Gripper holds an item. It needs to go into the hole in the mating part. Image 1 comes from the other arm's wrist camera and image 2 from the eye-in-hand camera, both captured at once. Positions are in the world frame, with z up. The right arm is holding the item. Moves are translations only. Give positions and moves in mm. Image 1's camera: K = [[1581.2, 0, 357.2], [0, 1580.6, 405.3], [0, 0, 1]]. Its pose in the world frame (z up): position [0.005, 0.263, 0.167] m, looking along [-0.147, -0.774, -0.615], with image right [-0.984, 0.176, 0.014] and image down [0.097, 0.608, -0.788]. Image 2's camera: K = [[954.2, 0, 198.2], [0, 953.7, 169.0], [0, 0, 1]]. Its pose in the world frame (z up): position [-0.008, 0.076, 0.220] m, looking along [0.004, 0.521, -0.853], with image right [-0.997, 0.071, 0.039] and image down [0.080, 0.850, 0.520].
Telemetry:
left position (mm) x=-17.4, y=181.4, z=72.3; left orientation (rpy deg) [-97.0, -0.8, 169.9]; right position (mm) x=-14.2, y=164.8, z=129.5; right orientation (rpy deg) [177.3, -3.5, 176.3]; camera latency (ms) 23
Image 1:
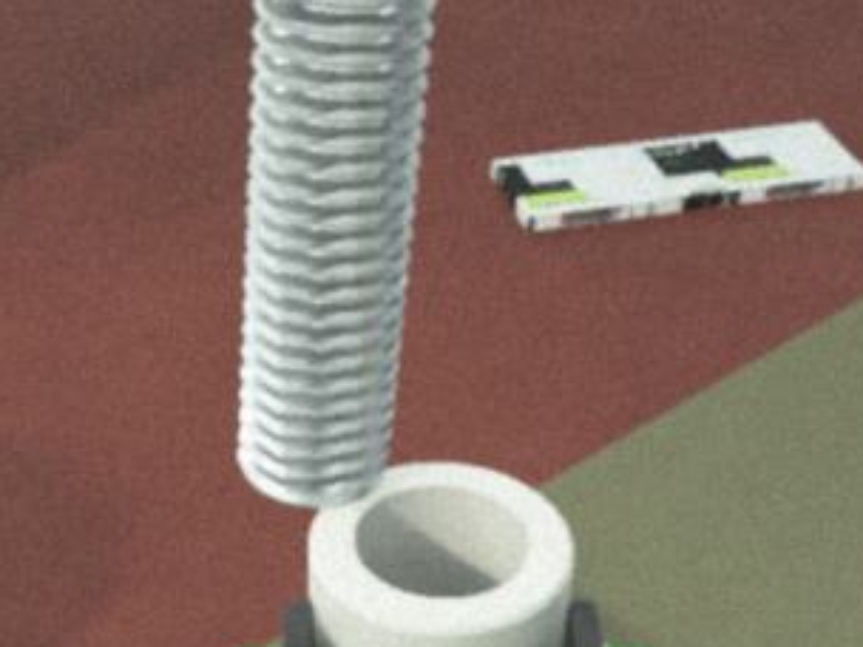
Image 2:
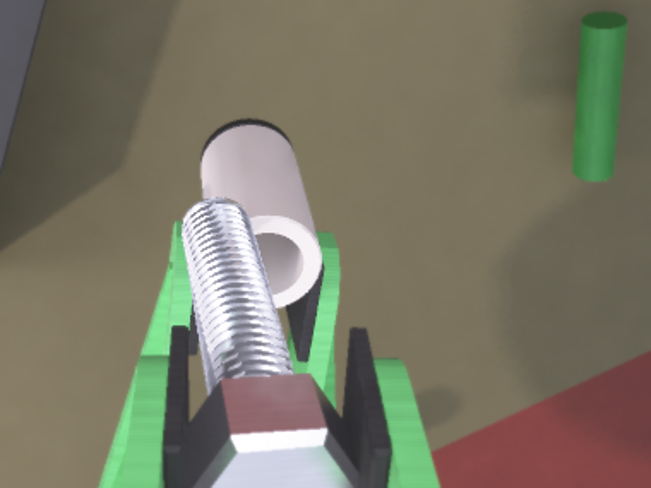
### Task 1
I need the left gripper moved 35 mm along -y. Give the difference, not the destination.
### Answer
x=0.0, y=-35.0, z=0.0

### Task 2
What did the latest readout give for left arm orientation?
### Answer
[-97.0, -0.8, 169.9]

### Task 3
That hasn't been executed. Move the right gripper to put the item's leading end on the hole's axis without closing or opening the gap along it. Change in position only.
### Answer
x=-8.2, y=9.5, z=0.5
